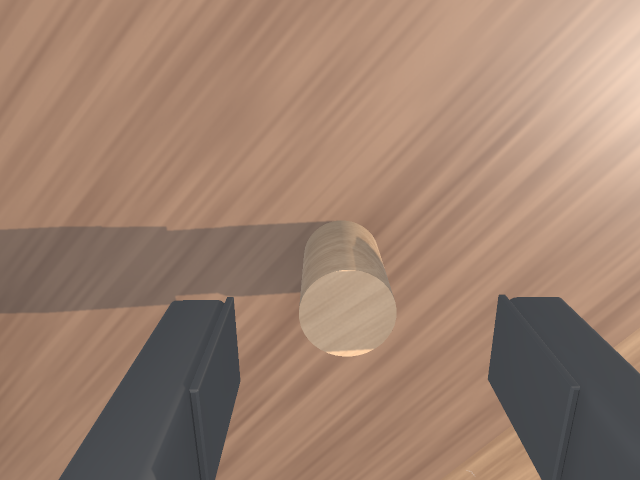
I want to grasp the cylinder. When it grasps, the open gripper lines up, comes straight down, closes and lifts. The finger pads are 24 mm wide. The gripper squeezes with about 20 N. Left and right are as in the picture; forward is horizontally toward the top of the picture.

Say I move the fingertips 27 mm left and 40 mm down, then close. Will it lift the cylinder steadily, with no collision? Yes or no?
No

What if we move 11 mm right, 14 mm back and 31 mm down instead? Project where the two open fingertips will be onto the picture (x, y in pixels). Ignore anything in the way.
[292, 326] and [489, 324]

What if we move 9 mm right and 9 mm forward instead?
[271, 307] and [533, 305]
